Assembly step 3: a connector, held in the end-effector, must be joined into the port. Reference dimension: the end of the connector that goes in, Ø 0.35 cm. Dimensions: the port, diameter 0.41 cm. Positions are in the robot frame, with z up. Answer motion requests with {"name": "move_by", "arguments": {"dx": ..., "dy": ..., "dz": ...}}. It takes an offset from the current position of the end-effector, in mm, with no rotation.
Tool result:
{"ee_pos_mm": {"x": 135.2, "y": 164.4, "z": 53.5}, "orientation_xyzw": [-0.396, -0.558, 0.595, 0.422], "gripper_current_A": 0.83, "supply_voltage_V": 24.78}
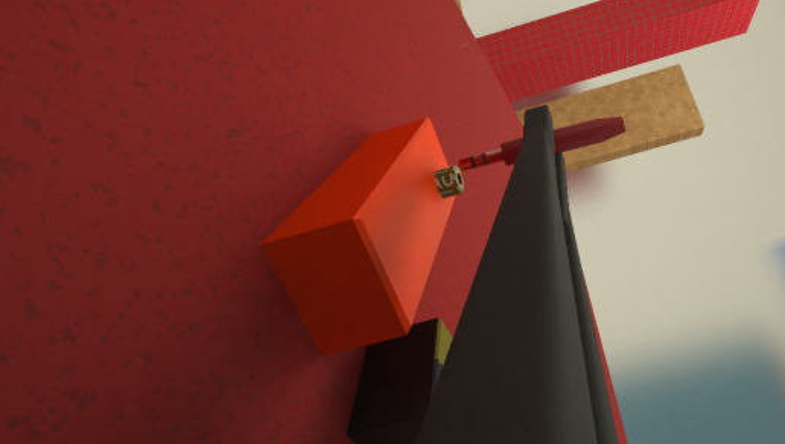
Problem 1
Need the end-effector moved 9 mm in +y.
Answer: {"name": "move_by", "arguments": {"dx": 0.0, "dy": 9.0, "dz": 0.0}}
